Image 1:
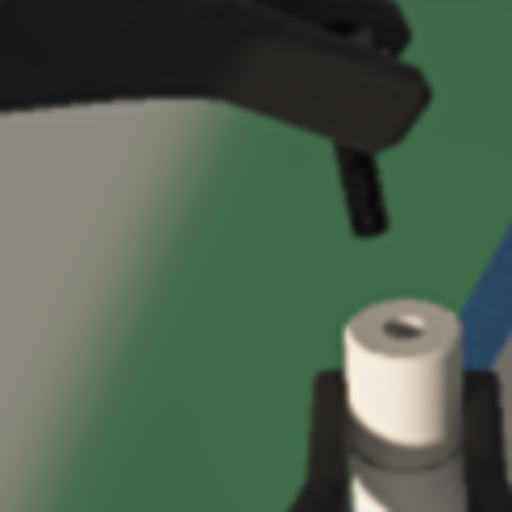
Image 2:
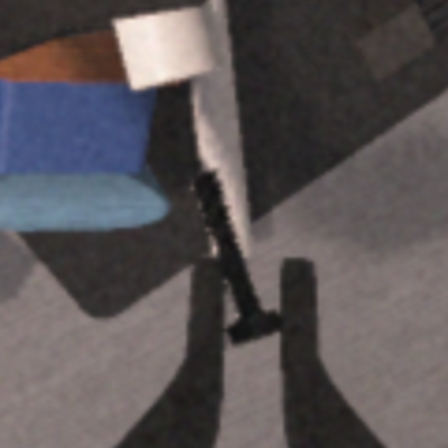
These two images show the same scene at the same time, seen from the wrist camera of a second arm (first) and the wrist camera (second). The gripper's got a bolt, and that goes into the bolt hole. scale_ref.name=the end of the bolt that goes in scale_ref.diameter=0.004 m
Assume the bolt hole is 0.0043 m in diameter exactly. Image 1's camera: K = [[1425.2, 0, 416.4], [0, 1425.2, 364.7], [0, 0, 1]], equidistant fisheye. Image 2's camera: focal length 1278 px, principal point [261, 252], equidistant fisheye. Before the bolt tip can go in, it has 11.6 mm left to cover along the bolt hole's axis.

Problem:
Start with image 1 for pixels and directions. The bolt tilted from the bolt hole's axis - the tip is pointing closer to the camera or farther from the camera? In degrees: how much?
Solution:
3° closer
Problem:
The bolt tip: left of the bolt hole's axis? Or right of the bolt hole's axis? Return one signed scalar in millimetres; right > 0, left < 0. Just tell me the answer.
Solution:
-2.9
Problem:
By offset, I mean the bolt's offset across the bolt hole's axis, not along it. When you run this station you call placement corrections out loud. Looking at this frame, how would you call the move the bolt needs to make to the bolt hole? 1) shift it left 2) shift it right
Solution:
2
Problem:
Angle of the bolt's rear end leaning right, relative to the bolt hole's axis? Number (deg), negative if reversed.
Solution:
-9
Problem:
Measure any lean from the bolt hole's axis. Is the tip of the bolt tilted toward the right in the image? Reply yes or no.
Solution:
yes
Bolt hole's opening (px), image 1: [404, 328]
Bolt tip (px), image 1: [371, 230]
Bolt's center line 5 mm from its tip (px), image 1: [361, 184]
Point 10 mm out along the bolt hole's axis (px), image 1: [401, 241]
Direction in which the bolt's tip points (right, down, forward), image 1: [0.17, 0.85, 0.51]
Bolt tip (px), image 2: [203, 173]
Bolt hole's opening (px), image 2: [180, 78]
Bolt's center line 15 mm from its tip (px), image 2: [244, 294]
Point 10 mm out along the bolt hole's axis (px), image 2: [201, 159]
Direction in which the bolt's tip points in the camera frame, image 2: [-0.32, -0.95, 0.01]
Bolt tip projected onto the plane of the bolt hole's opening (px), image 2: [178, 78]
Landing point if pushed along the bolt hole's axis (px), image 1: [375, 332]
